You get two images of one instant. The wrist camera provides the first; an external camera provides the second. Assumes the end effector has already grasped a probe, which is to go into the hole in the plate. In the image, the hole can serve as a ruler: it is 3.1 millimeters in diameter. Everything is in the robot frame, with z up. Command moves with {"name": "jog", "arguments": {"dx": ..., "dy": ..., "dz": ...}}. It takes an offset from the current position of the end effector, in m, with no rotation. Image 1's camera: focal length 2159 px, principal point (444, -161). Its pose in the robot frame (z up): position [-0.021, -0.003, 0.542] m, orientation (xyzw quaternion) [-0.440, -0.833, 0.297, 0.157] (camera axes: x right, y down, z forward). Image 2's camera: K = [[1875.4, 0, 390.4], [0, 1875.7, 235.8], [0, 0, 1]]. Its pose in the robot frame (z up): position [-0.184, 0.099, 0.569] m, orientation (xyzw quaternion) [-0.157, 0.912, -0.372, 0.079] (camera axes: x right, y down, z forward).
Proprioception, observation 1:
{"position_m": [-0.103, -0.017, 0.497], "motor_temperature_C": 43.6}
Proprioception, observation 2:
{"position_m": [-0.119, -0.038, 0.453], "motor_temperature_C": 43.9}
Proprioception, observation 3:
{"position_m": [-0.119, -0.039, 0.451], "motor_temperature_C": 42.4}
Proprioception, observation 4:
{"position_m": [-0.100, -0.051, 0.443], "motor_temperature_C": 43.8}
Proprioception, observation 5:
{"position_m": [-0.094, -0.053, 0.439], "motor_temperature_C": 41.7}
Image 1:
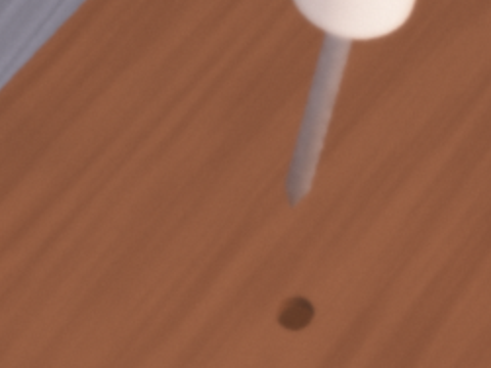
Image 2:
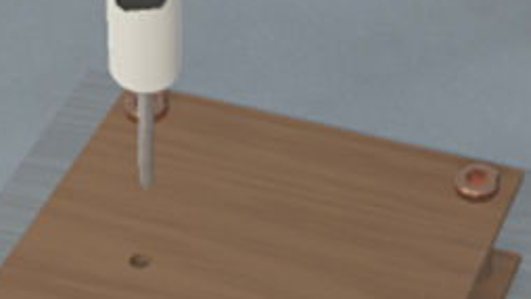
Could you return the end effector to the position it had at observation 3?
{"name": "jog", "arguments": {"dx": -0.025, "dy": 0.014, "dz": 0.012}}

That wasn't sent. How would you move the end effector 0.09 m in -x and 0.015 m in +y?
{"name": "jog", "arguments": {"dx": -0.090, "dy": 0.015, "dz": 0.000}}

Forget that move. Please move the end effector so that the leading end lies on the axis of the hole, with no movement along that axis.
{"name": "jog", "arguments": {"dx": 0.002, "dy": 0.001, "dz": 0.000}}
